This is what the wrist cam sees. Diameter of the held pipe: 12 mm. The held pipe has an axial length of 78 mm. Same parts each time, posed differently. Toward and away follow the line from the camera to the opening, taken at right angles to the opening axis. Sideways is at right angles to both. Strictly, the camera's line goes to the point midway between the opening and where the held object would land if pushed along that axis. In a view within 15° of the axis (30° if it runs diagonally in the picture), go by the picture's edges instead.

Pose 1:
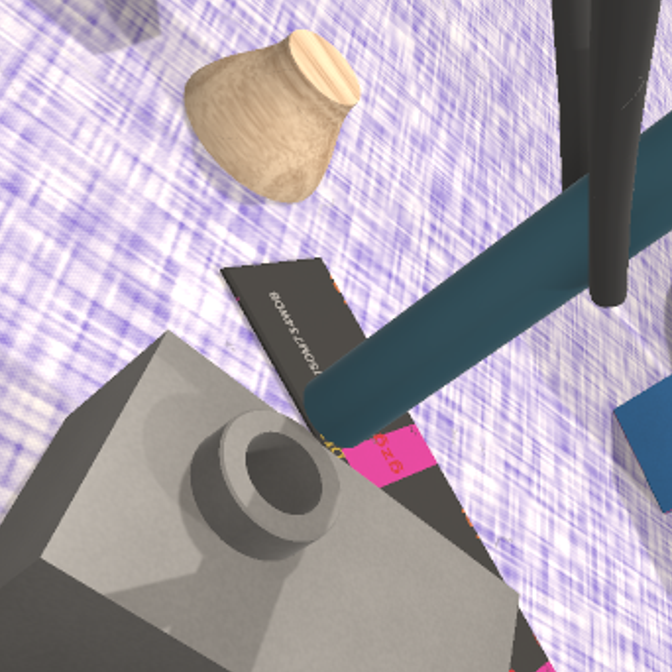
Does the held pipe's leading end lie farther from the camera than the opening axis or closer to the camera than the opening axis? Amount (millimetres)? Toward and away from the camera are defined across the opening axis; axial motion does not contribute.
14.5 mm farther
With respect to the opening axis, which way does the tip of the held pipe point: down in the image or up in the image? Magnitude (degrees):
0°
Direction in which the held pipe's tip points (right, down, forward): [-0.75, 0.46, 0.47]

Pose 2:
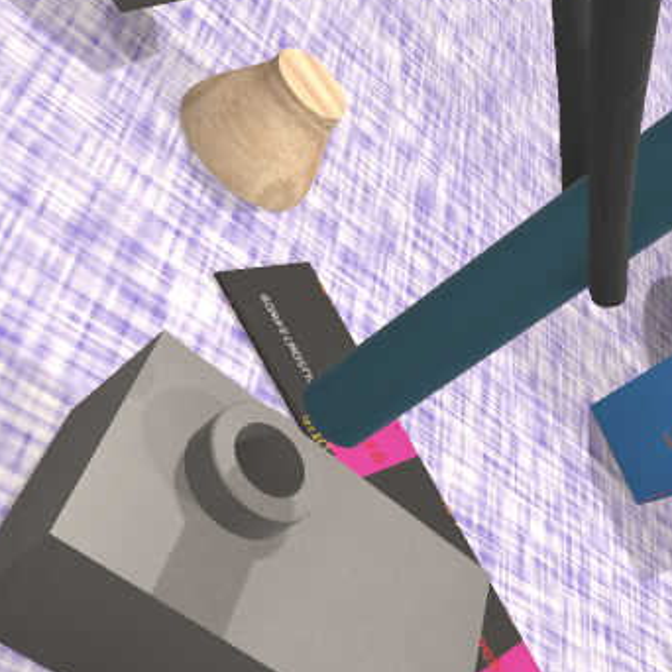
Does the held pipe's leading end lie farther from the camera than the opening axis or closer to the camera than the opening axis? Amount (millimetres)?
2.2 mm farther
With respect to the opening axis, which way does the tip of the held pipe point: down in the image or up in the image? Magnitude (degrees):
0°
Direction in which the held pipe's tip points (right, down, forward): [-0.75, 0.46, 0.47]

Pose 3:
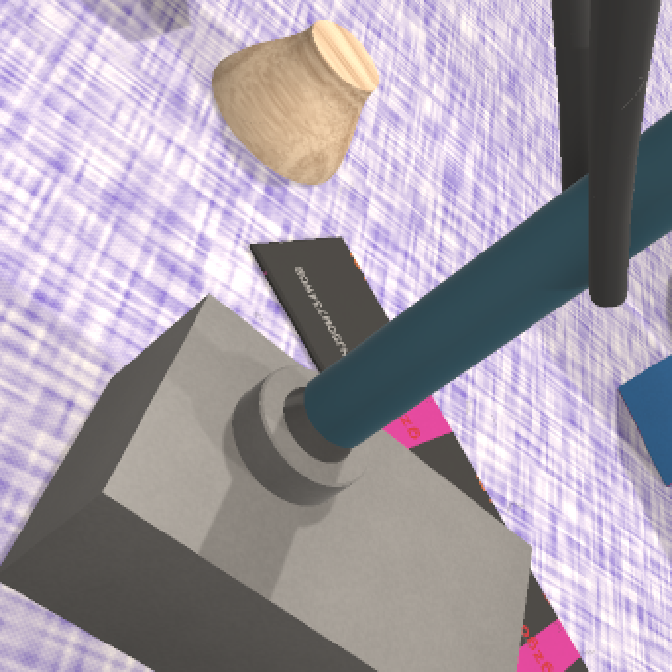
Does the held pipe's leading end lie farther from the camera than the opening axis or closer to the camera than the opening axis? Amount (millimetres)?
0.0 mm
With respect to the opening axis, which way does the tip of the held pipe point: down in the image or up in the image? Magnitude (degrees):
0°
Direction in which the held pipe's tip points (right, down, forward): [-0.75, 0.46, 0.47]

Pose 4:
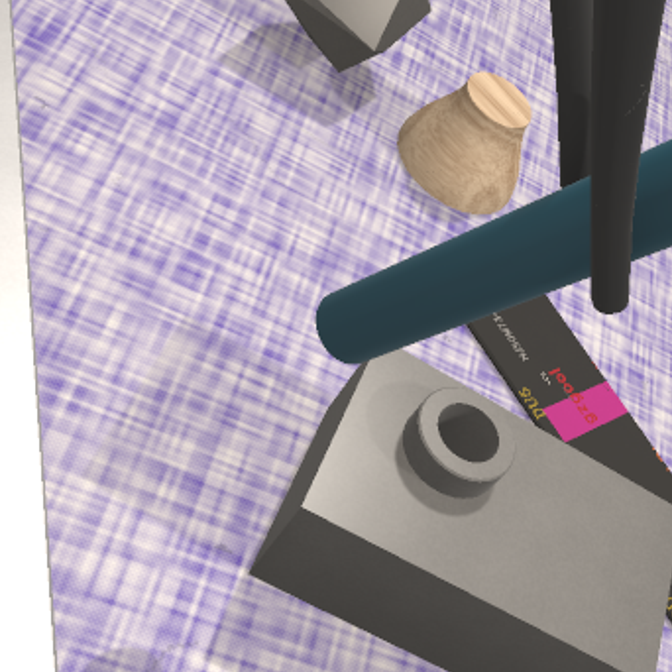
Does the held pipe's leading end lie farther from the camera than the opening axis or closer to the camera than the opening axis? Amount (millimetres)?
20.6 mm closer
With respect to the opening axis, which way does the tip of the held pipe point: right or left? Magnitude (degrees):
21° left
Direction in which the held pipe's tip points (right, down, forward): [-0.75, 0.20, 0.64]

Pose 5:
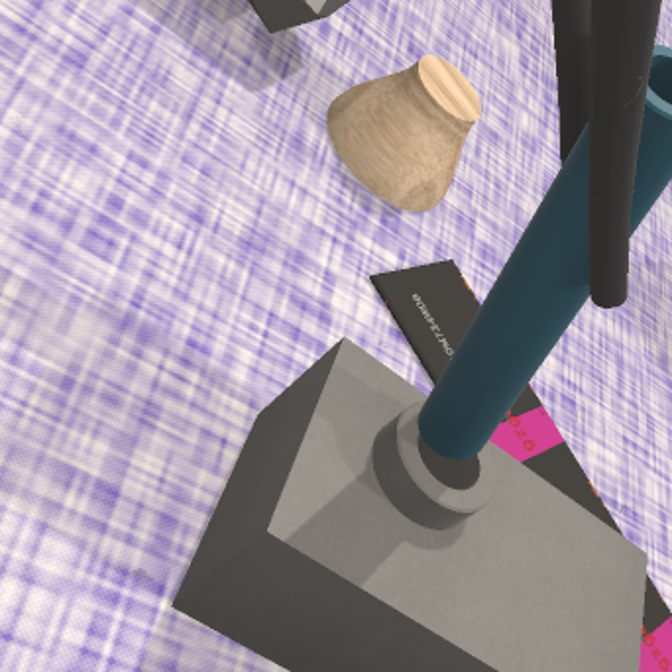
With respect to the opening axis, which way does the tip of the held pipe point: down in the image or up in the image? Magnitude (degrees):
11° down
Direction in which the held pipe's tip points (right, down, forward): [-0.41, 0.49, 0.77]
